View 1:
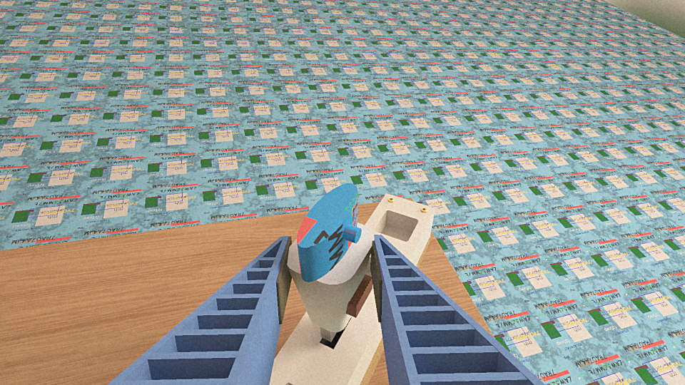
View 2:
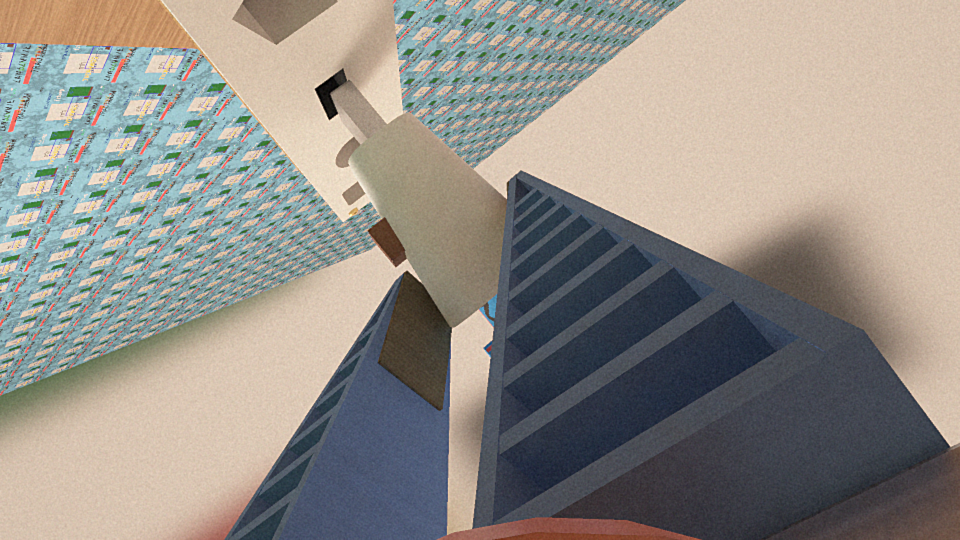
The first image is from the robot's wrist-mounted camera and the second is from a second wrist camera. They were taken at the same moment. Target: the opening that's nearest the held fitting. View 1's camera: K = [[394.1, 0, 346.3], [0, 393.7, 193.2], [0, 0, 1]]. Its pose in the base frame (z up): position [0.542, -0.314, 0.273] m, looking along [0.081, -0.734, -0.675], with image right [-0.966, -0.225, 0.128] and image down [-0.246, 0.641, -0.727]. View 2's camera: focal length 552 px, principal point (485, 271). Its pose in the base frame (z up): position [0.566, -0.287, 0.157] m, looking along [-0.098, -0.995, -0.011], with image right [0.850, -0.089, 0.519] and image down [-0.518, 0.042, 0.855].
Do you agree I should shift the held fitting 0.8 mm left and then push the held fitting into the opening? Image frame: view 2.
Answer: Yes. It's already straight, so go ahead.
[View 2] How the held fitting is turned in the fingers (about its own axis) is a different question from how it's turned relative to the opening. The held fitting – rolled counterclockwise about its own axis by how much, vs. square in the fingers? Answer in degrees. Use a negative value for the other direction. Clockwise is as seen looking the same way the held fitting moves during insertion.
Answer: -28
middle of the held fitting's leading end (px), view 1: (334, 326)
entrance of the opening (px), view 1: (335, 329)
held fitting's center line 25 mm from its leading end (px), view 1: (332, 291)
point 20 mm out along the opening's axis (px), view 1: (335, 303)
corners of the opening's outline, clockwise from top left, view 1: (338, 311), (351, 317), (333, 349), (319, 342)
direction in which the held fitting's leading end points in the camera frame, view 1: [0.01, 0.77, 0.63]
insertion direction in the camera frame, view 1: [0.00, 0.78, 0.63]
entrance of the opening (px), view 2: (335, 96)
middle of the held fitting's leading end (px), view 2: (344, 100)
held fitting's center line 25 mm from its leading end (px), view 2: (419, 190)
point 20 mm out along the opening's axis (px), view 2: (395, 168)
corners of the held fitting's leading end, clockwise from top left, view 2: (330, 93), (348, 79), (357, 107), (340, 119)
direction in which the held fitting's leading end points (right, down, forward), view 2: [-0.64, -0.77, -0.01]
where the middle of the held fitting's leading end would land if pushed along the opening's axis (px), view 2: (339, 94)
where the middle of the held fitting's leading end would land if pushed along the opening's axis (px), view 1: (334, 328)
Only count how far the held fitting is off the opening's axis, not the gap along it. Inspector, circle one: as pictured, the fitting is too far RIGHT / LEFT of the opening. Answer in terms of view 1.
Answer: Left
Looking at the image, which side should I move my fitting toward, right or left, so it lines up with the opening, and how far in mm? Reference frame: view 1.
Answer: Right, 0.7 mm
